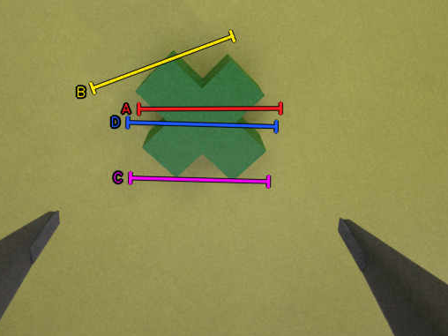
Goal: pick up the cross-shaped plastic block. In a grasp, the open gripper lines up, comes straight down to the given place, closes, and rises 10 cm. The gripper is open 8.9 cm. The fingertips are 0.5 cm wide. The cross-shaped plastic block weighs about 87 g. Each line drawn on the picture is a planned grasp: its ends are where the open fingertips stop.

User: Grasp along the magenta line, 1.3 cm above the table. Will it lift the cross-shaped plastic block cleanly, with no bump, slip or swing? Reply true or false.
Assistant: false
